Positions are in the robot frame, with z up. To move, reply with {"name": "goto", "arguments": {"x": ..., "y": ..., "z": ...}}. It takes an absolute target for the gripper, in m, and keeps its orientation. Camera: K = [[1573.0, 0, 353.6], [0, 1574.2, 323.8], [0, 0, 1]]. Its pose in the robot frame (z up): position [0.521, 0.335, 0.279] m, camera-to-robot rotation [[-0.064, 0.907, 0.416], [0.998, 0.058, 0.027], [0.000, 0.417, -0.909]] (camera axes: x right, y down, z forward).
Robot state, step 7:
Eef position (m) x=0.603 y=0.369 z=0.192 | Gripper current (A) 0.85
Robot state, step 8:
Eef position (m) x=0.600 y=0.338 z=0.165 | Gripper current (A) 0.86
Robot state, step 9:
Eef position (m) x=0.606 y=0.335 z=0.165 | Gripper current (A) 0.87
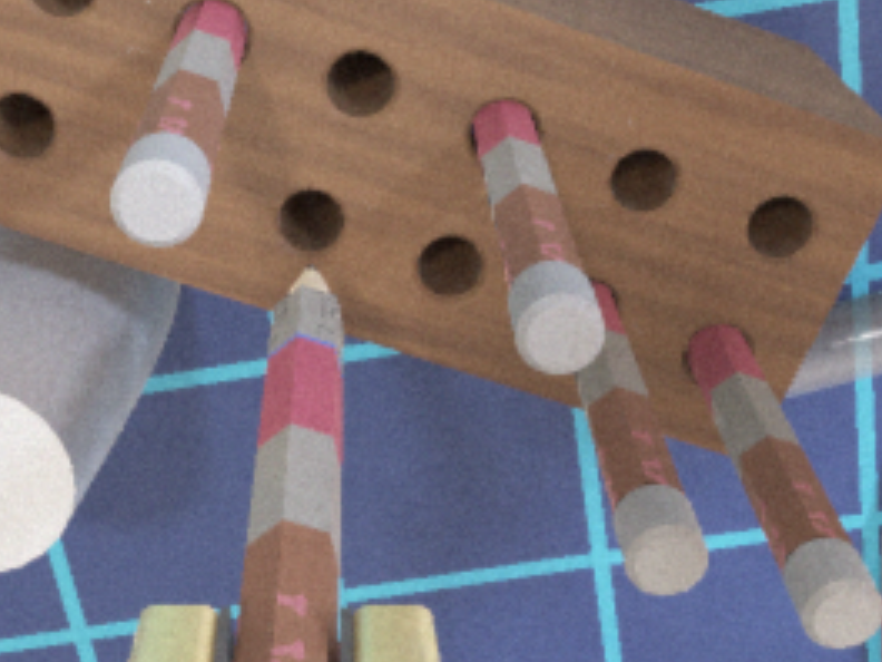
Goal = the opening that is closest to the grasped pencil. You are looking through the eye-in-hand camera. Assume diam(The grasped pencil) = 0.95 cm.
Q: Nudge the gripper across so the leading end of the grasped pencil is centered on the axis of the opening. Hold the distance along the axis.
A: {"name": "goto", "arguments": {"x": 0.607, "y": 0.334, "z": 0.165}}

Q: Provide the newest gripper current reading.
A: 0.87 A

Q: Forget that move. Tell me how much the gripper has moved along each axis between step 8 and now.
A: x=0.006 y=-0.003 z=0.000

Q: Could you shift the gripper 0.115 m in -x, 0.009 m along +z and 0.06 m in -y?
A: {"name": "goto", "arguments": {"x": 0.491, "y": 0.275, "z": 0.174}}
